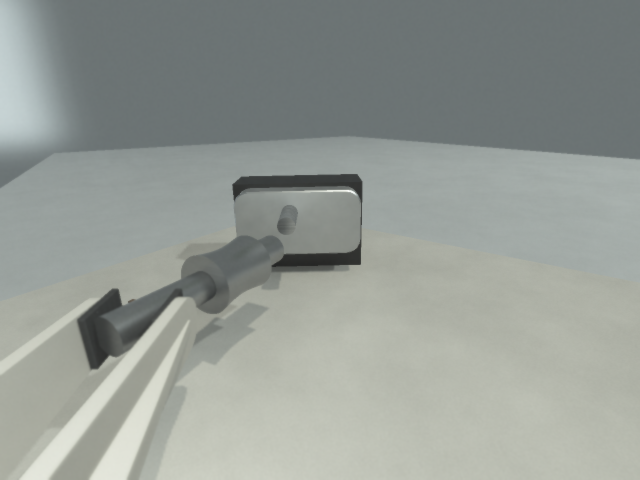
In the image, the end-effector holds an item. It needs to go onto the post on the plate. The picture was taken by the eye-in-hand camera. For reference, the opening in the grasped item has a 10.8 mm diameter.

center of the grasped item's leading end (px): (272, 248)
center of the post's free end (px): (286, 226)
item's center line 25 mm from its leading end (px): (242, 264)
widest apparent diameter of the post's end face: 19 px
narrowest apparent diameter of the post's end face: 17 px
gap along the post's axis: 18.0 mm
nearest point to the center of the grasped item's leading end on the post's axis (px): (283, 237)
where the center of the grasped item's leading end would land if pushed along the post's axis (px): (276, 237)

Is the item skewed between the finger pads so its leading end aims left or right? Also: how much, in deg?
26 degrees right

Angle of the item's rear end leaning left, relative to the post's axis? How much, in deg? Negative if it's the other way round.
26

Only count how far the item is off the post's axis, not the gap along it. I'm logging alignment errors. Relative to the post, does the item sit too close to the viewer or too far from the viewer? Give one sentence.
It sits too far from the viewer.
